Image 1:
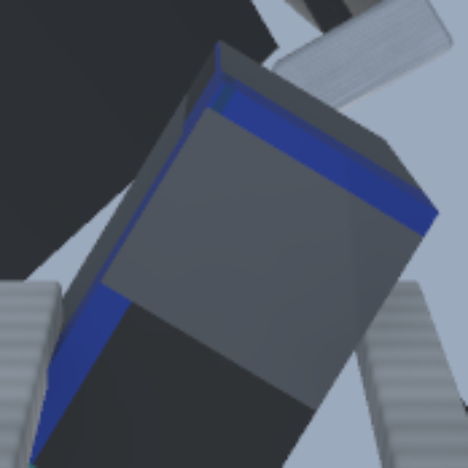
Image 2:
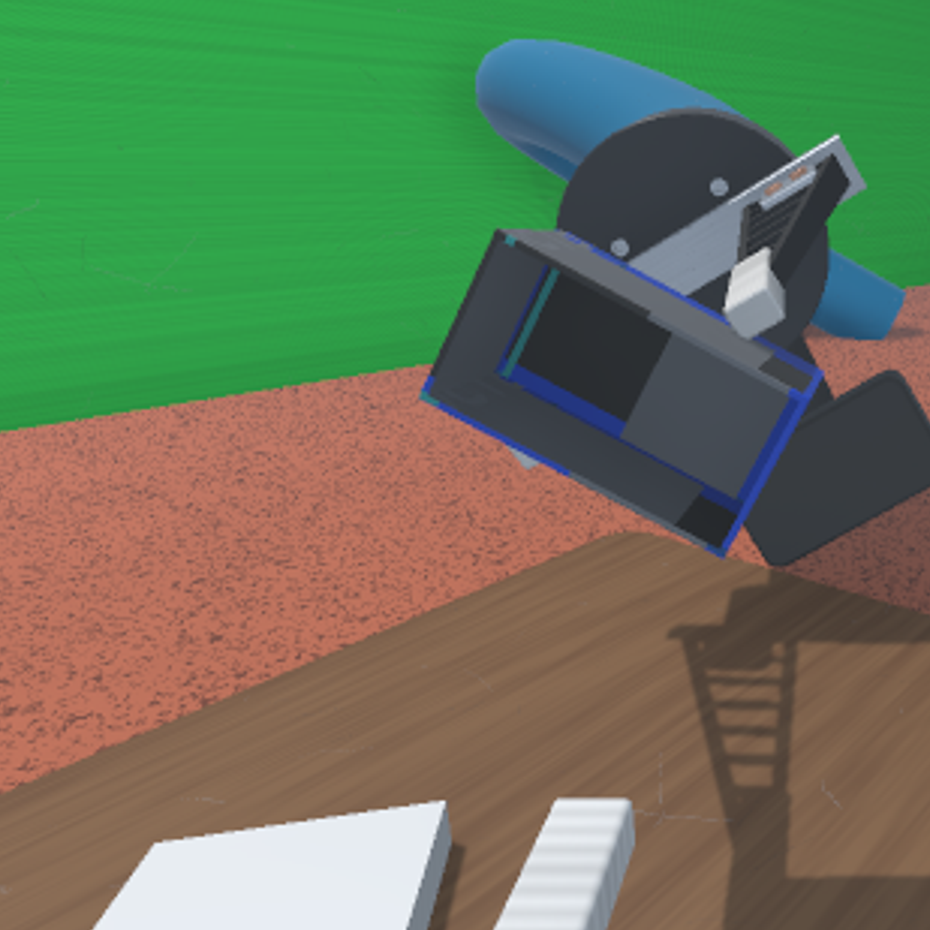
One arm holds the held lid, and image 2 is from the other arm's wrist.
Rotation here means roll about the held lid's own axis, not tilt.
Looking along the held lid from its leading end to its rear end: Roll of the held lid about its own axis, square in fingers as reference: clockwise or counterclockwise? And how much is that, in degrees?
31 degrees counterclockwise
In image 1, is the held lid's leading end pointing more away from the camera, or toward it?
away
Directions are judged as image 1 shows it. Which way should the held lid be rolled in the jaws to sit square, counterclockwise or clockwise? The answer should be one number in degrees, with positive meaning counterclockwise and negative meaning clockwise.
+31
